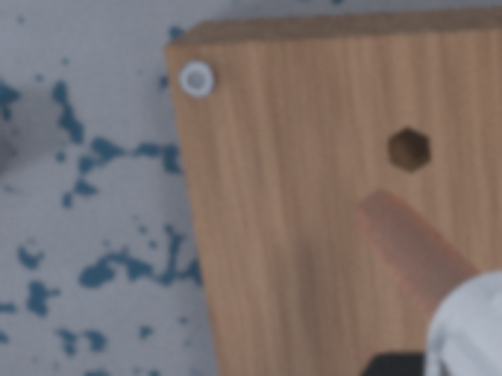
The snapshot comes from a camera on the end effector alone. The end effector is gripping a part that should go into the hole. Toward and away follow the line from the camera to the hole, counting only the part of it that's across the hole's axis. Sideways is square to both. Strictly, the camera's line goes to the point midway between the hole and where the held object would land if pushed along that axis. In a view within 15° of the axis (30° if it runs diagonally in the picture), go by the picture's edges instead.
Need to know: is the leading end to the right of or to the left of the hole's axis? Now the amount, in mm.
left, 0.6 mm
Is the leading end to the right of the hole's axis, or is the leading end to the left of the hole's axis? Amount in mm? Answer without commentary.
left, 0.6 mm
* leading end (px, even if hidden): (379, 214)
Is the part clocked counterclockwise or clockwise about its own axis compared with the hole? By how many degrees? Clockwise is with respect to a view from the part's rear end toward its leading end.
clockwise, 3.4 deg
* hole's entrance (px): (409, 150)
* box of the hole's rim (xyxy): [387, 127, 431, 172]
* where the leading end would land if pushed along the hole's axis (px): (408, 142)
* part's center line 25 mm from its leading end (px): (427, 266)
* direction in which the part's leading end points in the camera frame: [-0.34, -0.35, 0.87]
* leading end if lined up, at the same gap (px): (380, 223)
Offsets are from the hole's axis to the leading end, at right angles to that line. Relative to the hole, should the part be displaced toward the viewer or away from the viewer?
Away from the viewer
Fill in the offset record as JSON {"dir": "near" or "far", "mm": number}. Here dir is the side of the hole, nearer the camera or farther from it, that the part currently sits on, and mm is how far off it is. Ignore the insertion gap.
{"dir": "near", "mm": 1.2}
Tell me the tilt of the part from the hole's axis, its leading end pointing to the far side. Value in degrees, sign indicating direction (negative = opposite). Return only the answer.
10.6
